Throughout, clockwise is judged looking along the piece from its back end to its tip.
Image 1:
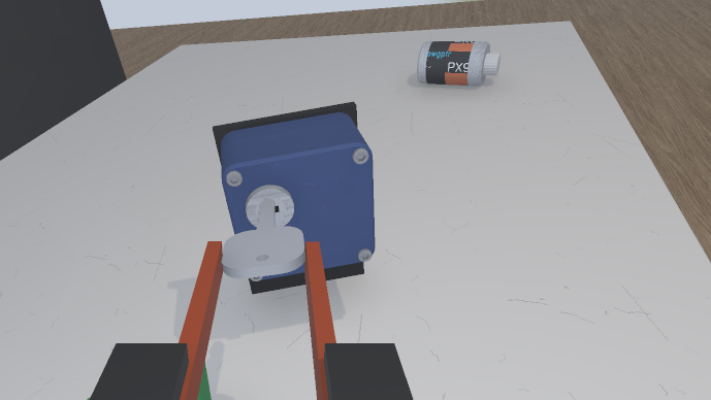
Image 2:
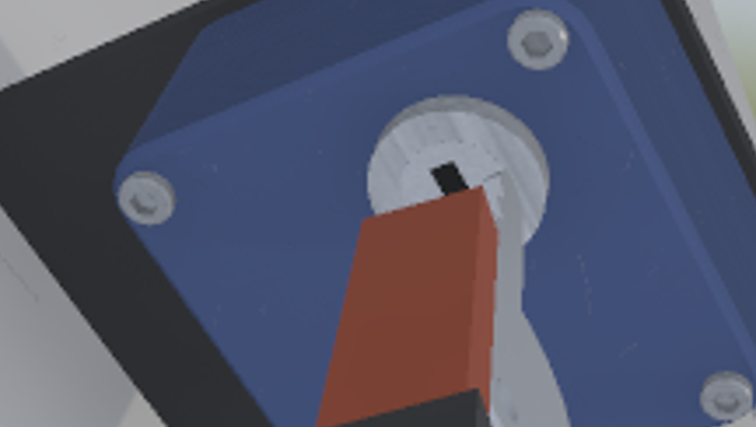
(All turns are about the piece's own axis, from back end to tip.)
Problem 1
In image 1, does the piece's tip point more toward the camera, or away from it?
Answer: away
